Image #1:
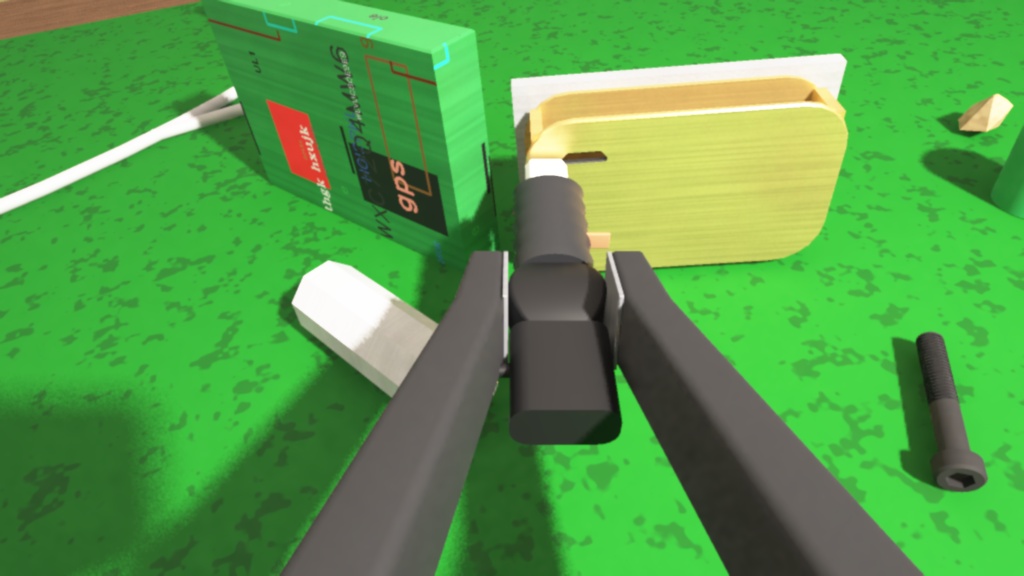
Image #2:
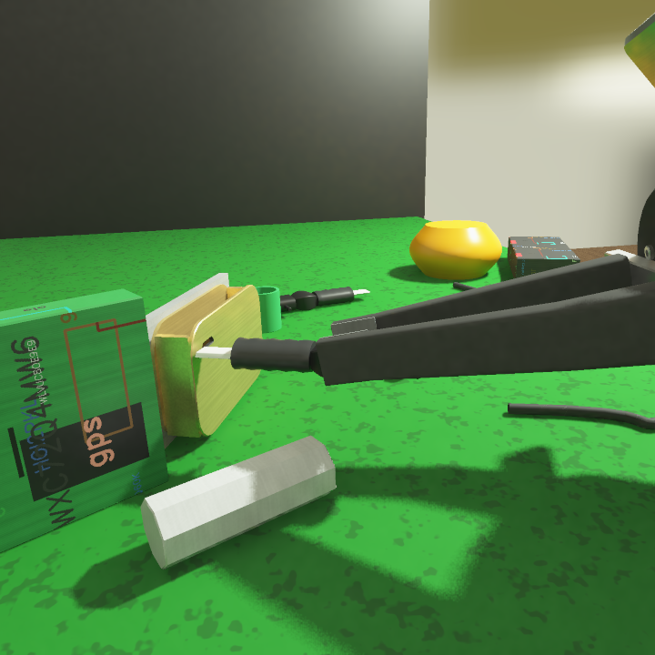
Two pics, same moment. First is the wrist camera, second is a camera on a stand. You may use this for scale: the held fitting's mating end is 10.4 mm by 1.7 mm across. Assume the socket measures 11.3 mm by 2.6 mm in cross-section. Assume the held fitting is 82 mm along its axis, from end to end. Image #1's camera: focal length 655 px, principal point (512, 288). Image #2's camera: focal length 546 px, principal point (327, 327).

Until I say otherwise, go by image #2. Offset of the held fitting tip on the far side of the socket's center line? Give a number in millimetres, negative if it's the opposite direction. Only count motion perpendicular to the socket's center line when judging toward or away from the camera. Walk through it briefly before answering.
Image #2: leading end at (200, 351), socket at (207, 343)
Image #1: leading end at (545, 162), socket at (584, 157)
Let g be the gap along the axis, d the offset away from image #2's camera, and s the offset downward in image #2
s ≈ 3.4 mm
In image #2 it looks -2.5 mm out along the axis: 0.92 g + 0.4 d = -2.5
In image #1 it looks -9.7 mm across the axis (right is positive): 0.88 d - 0.48 s = -9.7
Solving: g = 1.3 mm, d = -9.2 mm
=> -9.2

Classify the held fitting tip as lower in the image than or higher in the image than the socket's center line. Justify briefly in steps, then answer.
Leading end at (200, 351), socket at (207, 343)
Gap along the axis ≈ 1.3 mm
Pushed straight in, it lands at (197, 351)
Its miss has a component of 8.7 px down in the image
Scale that way ≈ 2.59 px/mm
Offset = 8.7 / 2.59 = 3.4 mm
=> lower

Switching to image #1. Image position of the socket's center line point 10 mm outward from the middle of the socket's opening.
(587, 178)

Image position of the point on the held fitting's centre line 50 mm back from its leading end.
(555, 294)

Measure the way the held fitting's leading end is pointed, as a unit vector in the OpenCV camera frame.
[0.00, -0.66, 0.75]

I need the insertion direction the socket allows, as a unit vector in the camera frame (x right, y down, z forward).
[0.00, -0.66, 0.75]

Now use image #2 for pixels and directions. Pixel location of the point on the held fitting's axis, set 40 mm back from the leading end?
(303, 356)

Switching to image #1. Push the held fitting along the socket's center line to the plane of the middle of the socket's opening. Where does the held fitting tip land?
(545, 159)
